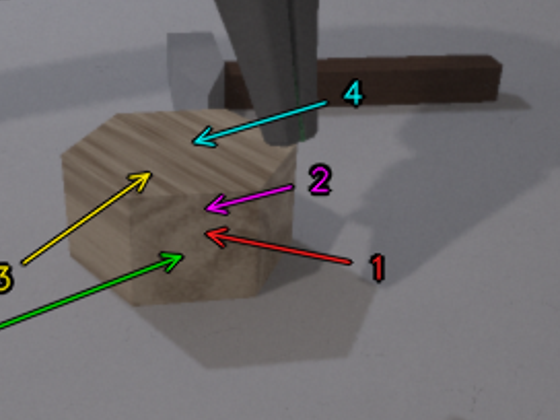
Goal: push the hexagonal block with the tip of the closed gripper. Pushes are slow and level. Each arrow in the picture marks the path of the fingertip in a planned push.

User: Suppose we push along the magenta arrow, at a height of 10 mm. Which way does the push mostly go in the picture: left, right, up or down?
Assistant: left

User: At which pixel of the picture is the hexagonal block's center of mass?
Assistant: (182, 200)

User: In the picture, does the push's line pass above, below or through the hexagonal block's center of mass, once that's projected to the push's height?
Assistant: Above it

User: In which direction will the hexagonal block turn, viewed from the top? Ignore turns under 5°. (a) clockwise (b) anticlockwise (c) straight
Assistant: b
